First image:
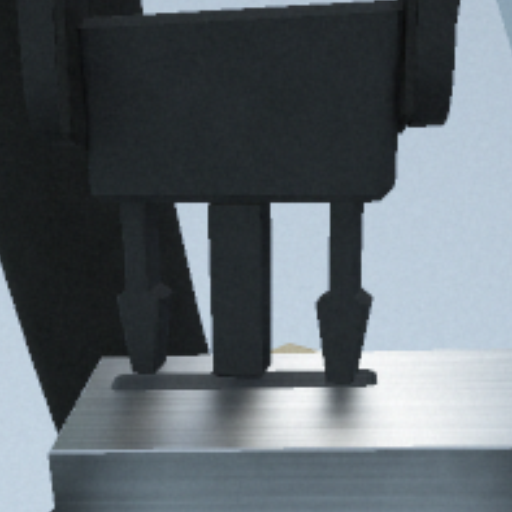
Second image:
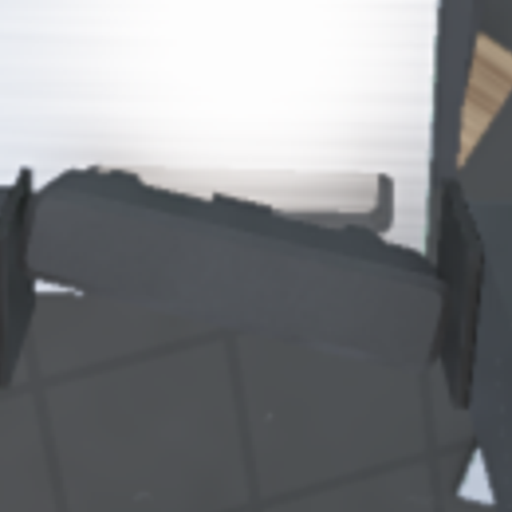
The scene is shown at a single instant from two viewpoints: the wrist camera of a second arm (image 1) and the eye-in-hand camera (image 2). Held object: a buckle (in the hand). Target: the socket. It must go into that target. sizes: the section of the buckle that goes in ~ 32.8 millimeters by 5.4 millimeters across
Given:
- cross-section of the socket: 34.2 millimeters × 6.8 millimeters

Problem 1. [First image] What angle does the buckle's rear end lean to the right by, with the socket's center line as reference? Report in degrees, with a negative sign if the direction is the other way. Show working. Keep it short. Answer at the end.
Leading end at [242, 372]
30 mm back along its center line: [237, 127]
If it were straight, that would be at [236, 127]
The difference has a component of 1.2 px to the right
At about 8.5 px/mm, that's 1.2 / 8.5 = 0.1 mm
Its rear end leans asin(0.1 / 30) = 0° that way
=> 0
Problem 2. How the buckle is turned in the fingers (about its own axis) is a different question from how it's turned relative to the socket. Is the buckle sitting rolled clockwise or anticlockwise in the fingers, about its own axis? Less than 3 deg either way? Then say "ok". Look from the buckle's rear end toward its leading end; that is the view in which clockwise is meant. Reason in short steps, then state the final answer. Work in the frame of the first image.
Across its leading end, its midline runs from [137, 366] to [355, 378]
Square in the fingers, that would run from [132, 373] to [356, 370]
So it's rolled about 12° clockwise
=> clockwise
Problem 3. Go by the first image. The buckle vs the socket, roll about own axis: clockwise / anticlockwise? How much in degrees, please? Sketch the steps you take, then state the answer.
Across its leading end, its midline runs from [137, 366] to [355, 378]
Matched to the socket, that would run from [132, 373] to [356, 370]
So it's rolled about 12° clockwise
=> clockwise, 12 deg
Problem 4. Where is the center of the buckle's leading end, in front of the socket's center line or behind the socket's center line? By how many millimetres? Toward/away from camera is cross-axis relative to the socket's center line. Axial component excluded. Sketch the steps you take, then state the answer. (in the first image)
Leading end at [242, 372], socket at [242, 380]
Gap along the axis ≈ 0.2 mm
Pushed straight in, it lands at [242, 373]
Its miss has a component of 6.1 px away from the viewer
Scale that way ≈ 2.46 px/mm
Offset = 6.1 / 2.46 = 2.5 mm
=> behind, 2.5 mm
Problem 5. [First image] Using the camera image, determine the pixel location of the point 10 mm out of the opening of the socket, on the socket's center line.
[240, 303]
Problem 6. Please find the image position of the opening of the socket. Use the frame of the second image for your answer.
[236, 199]
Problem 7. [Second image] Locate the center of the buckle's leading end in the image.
[236, 221]
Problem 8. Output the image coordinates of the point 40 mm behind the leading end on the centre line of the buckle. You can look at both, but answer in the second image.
[231, 276]
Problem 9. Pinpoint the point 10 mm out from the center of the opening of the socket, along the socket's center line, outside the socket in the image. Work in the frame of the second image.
[235, 209]
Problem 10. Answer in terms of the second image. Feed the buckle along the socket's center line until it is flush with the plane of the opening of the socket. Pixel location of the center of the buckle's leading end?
[236, 221]
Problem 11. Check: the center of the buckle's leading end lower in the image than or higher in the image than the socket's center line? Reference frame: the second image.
lower
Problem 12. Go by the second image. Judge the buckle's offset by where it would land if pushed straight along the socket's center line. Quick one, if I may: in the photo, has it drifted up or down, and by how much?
Down, 2.5 mm
